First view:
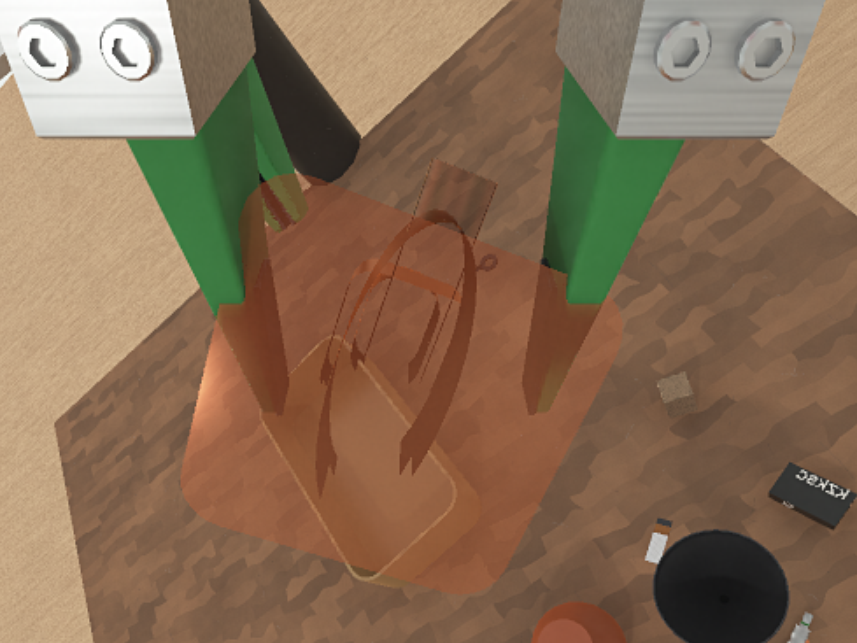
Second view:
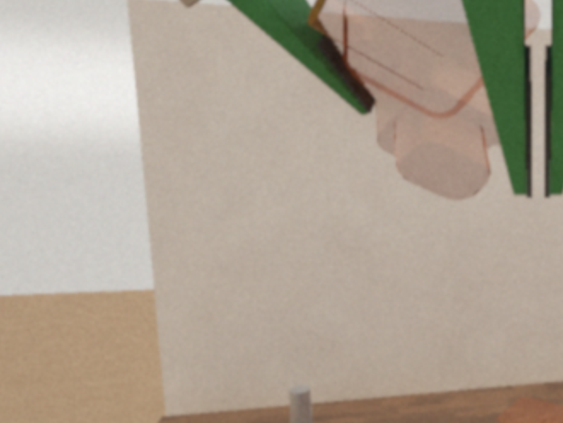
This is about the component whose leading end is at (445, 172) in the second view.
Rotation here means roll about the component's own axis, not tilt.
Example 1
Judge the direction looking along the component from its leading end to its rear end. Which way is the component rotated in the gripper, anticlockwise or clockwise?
Anticlockwise
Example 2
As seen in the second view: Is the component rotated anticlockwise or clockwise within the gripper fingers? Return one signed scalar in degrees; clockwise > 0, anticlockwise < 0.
-20
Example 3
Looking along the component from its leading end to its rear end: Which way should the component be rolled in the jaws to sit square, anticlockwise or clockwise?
Clockwise
